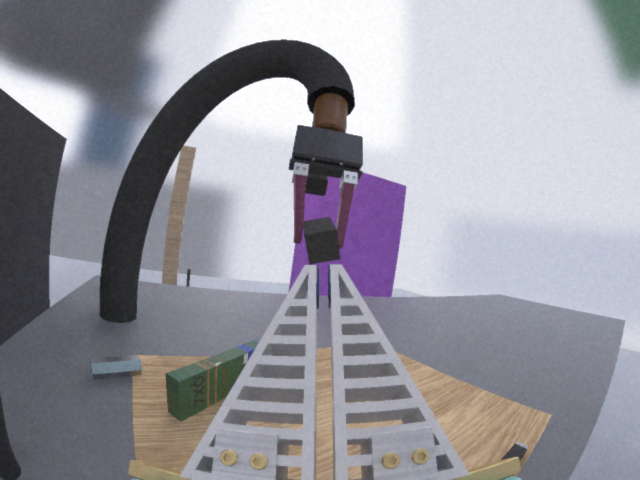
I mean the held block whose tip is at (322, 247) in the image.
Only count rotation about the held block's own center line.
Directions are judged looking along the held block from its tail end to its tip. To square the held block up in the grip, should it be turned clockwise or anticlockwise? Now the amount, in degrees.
anticlockwise, 18°

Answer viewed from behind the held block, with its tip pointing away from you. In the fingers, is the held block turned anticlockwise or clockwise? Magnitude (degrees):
clockwise, 18°
